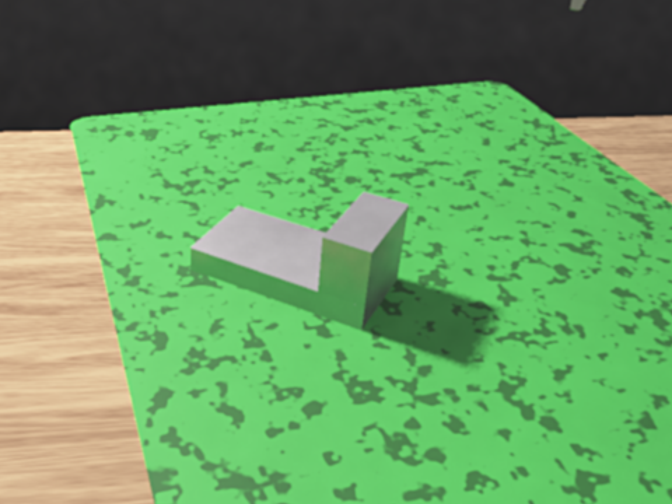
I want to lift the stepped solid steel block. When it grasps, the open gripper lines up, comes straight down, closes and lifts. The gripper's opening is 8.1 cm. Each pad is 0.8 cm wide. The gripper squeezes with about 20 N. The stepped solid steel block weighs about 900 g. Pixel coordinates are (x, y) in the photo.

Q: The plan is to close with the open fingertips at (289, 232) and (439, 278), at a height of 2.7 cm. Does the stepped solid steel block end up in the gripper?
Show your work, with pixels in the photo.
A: Way in: clear.
The fingers overlap it by 2.0 cm from their tips.
Width at the pads: 2.5 cm
Once gripped, the pads press on it head-on.
Weight: about 900 g
Center of mass: (318, 257), 2.4 cm horizontally from the middle of where it's gripped
The pads can hold that.
Answer: Yes.
